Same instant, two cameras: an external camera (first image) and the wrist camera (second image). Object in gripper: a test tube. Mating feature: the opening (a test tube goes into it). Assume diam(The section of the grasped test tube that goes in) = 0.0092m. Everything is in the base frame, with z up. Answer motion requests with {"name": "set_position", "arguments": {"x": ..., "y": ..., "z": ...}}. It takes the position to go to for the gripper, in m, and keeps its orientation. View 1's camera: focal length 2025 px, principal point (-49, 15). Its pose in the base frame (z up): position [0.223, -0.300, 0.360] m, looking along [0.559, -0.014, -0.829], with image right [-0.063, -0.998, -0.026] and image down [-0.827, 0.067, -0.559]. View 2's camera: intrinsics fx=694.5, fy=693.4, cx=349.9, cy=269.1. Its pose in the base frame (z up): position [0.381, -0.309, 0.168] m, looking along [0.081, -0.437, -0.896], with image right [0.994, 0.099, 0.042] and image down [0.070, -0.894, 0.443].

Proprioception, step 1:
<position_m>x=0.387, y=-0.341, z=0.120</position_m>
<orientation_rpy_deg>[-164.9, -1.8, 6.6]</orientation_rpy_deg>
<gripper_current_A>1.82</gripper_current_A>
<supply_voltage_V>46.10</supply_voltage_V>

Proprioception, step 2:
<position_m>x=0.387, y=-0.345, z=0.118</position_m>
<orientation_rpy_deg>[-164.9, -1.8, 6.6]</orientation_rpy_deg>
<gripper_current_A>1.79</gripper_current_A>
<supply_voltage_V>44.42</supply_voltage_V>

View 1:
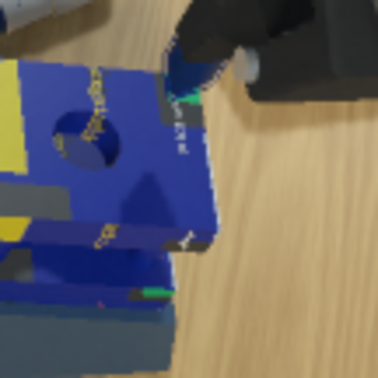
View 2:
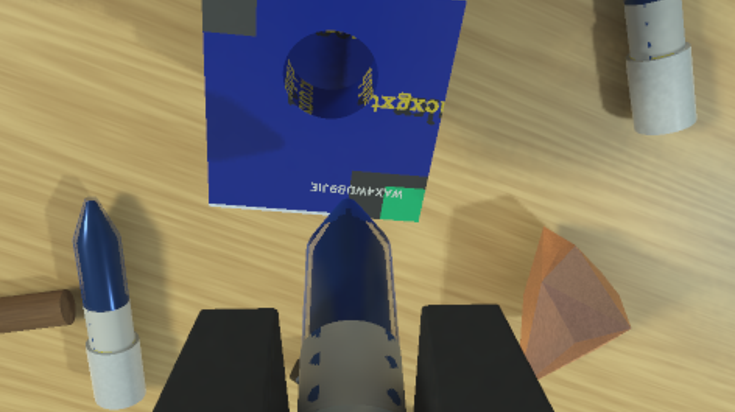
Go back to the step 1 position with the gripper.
{"name": "set_position", "arguments": {"x": 0.387, "y": -0.341, "z": 0.120}}
